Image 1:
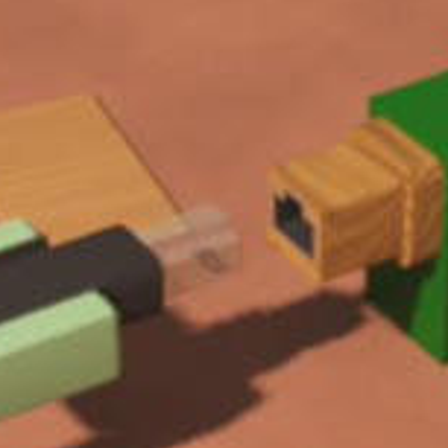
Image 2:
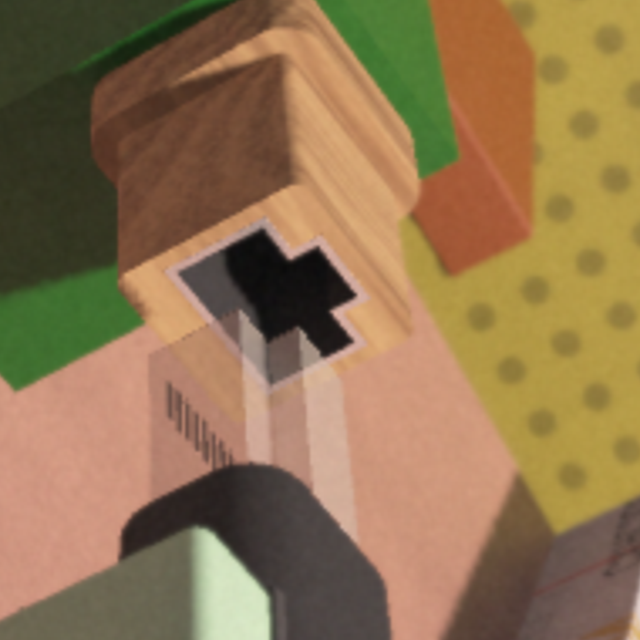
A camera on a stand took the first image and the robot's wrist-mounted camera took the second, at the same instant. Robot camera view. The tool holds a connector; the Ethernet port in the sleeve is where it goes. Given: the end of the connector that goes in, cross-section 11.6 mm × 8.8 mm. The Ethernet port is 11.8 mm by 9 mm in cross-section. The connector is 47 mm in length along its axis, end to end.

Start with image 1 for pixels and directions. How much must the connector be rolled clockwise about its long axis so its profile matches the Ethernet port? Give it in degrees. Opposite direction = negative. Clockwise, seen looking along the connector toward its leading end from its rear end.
0

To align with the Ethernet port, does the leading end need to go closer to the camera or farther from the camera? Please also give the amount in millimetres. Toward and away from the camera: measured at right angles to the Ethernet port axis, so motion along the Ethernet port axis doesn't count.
closer, 3 mm

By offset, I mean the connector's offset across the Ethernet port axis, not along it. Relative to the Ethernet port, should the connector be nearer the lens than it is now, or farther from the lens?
Nearer

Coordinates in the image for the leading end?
(222, 238)

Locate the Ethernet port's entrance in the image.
(293, 226)

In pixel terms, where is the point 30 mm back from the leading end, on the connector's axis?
(57, 296)

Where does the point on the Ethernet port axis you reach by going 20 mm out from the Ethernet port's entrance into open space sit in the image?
(186, 264)

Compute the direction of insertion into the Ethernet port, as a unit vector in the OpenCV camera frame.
[0.89, -0.30, 0.35]

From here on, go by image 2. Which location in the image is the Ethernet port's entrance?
(266, 307)

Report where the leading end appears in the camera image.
(244, 389)

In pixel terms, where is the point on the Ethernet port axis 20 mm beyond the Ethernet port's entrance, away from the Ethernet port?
(281, 518)

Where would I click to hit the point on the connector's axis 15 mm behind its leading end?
(254, 562)

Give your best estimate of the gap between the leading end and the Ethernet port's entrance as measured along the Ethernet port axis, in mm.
11 mm

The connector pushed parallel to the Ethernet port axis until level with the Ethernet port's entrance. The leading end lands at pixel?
(238, 276)

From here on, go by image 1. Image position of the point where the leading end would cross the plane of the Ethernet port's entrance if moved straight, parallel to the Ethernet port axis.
(282, 217)

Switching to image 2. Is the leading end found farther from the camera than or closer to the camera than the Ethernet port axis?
closer

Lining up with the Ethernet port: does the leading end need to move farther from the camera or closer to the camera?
farther
